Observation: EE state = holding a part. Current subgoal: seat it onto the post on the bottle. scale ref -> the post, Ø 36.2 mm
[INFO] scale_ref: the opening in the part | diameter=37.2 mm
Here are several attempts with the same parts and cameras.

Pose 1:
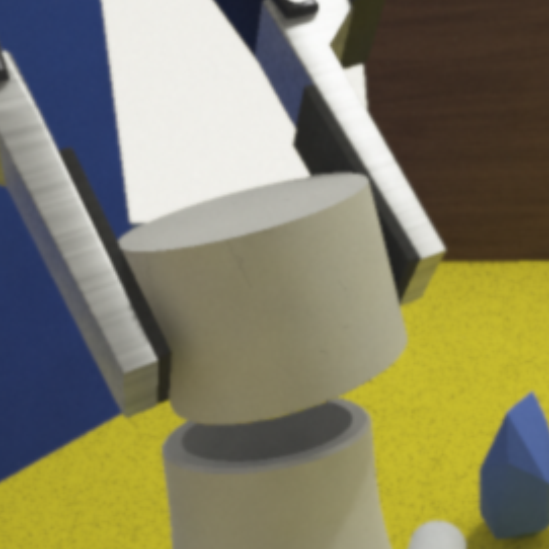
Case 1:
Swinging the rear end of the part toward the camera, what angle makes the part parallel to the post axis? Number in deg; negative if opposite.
-3.1
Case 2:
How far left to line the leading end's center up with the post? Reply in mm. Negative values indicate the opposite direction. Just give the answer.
5.0
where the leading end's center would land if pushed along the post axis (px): (297, 428)
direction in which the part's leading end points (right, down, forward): [0.20, 0.94, 0.26]

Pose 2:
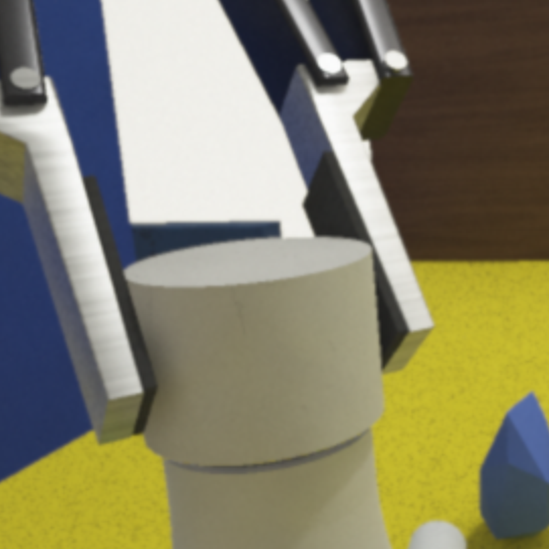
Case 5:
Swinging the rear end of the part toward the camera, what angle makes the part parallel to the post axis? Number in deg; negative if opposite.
0.0
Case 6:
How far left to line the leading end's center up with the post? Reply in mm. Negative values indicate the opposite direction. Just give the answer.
0.0
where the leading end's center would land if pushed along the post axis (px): (268, 427)
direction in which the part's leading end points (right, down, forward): [0.06, 0.98, 0.18]

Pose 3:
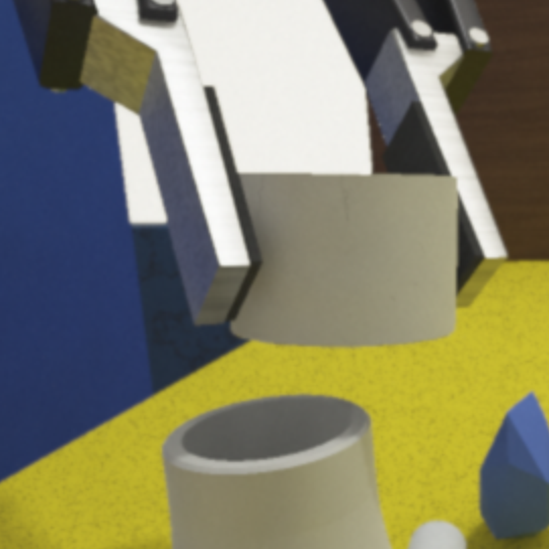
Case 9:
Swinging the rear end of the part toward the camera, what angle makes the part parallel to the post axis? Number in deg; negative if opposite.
5.9
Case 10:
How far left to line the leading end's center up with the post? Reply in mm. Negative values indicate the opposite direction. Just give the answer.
15.4
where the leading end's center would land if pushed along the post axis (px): (351, 399)
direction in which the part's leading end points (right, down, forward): [-0.02, 1.00, 0.06]

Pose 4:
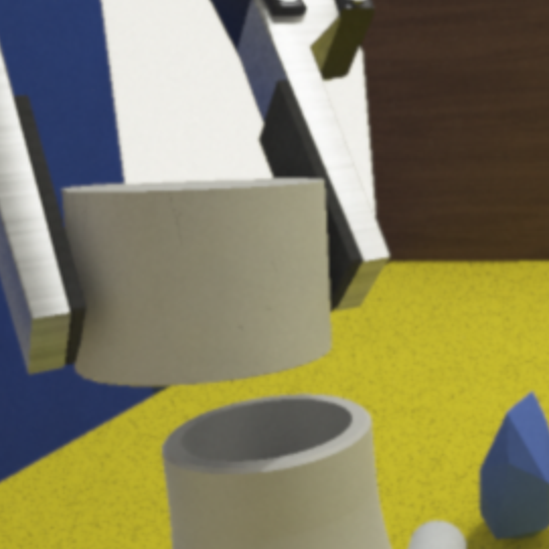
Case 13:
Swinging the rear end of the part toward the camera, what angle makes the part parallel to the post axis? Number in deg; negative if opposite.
3.5
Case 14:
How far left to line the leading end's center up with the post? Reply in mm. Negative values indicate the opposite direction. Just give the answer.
-8.7
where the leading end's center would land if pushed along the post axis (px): (218, 441)
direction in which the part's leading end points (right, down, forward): [0.03, 0.99, 0.10]

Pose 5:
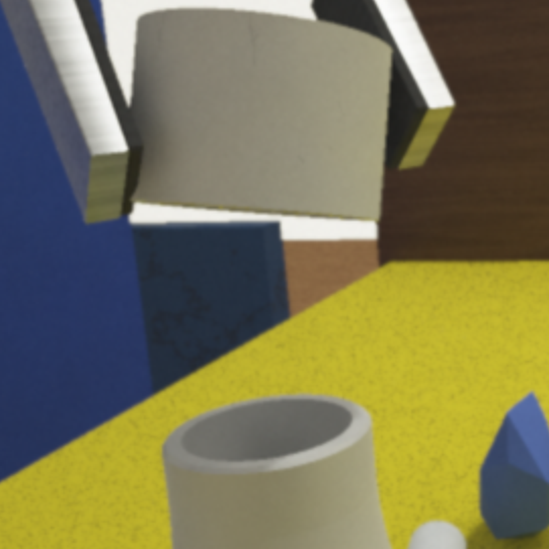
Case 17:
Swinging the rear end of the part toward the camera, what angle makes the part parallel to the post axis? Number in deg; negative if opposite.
8.4
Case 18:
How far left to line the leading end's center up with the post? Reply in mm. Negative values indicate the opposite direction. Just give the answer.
1.5
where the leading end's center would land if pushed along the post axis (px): (277, 433)
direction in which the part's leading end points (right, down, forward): [-0.07, 1.00, -0.01]
